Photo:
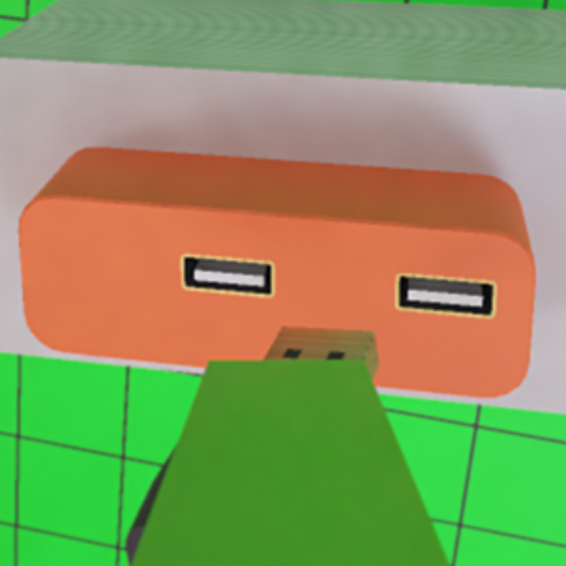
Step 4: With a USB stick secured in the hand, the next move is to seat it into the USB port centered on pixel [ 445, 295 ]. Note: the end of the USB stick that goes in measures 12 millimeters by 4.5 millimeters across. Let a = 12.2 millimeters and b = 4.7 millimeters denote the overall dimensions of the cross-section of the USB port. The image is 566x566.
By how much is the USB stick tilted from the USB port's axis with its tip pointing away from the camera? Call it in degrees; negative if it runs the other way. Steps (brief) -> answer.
Tip at (330, 344)
10 mm back along its center line: (305, 396)
If it were straight, that would be at (321, 401)
The difference has a component of 1.7 px toward the camera
At about 7.77 px/mm, that's 1.7 / 7.77 = 0.2 mm
Its tail end leans asin(0.2 / 10) = 1° that way, so its tip points away from the camera
Answer: 1
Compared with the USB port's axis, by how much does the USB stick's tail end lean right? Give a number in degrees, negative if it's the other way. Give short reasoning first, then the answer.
Tip at (330, 344)
10 mm back along its center line: (305, 396)
If it were straight, that would be at (321, 401)
The difference has a component of 16.7 px left
At about 9.0 px/mm, that's 16.7 / 9.0 = 1.9 mm
Its tail end leans asin(1.9 / 10) = 11° that way, so its tip points right
Answer: -11
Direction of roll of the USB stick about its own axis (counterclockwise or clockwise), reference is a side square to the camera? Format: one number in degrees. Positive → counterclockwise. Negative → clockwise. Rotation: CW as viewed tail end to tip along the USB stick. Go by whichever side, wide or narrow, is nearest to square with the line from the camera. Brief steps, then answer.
Across its tip, its midline runs from (284, 341) to (378, 347)
Square to the camera, that would run from (286, 319) to (374, 370)
So it's rolled about 31° counterclockwise
Answer: 31
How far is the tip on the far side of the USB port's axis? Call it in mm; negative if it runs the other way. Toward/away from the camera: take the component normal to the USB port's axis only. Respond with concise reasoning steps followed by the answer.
Tip at (330, 344), USB port at (445, 295)
Gap along the axis ≈ 11.1 mm
Pushed straight in, it lands at (338, 291)
Its miss has a component of 7.7 px away from the camera
Scale that way ≈ 6.73 px/mm
Offset = 7.7 / 6.73 = 1.1 mm
Answer: 1.1
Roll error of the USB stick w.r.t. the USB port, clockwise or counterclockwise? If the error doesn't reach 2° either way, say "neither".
counterclockwise
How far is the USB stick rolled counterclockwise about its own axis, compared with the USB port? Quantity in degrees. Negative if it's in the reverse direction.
10
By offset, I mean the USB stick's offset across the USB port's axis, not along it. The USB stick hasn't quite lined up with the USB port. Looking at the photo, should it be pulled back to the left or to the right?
It should be pulled back to the right.
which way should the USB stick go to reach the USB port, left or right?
right
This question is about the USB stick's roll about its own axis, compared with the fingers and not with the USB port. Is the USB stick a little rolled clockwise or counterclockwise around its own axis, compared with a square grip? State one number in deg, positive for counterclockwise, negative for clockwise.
11
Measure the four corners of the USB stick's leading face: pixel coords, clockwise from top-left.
(281, 325), (375, 329), (380, 364), (287, 358)
